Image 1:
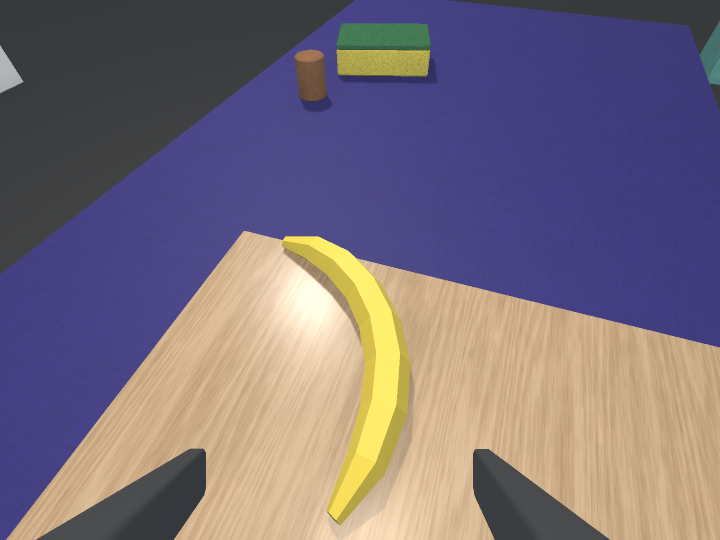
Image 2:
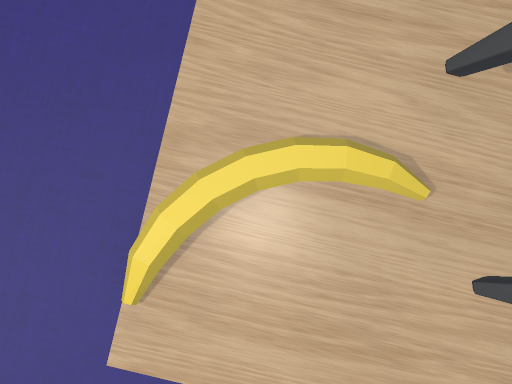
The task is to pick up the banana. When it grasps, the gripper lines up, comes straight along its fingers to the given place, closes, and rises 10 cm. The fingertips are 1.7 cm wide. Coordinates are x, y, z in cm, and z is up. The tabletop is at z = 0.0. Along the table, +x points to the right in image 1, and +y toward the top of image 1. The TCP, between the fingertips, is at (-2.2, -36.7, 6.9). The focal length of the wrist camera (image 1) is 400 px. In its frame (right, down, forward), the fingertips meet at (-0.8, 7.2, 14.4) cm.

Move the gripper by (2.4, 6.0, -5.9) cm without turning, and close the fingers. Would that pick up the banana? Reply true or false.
true
